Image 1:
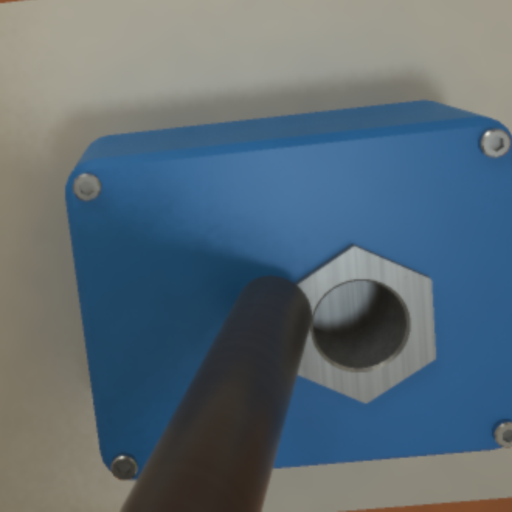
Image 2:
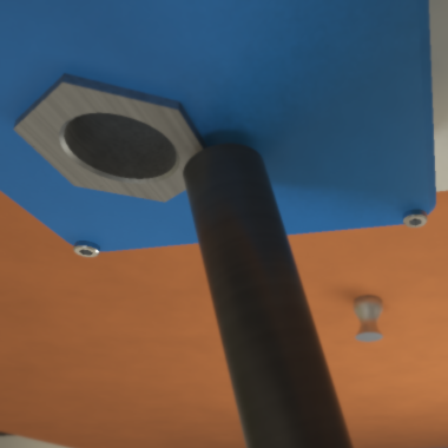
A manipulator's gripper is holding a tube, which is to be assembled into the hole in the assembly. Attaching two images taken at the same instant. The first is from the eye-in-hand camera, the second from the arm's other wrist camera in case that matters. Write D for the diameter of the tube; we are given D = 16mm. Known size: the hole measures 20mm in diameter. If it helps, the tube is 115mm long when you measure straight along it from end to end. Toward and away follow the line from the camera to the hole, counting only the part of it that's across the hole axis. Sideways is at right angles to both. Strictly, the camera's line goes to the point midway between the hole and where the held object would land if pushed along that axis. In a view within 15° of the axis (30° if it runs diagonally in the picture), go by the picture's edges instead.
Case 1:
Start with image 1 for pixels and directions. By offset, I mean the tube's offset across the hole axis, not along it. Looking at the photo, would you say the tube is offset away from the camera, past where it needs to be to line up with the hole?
No
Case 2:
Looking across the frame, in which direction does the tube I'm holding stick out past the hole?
To the left.
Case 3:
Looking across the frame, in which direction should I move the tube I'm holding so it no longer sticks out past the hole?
To the right.
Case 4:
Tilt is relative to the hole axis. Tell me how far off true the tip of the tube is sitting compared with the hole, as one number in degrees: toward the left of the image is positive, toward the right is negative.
-15°
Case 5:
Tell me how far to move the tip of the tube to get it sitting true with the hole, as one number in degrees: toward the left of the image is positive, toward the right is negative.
15°
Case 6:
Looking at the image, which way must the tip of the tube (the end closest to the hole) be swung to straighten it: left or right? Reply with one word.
left
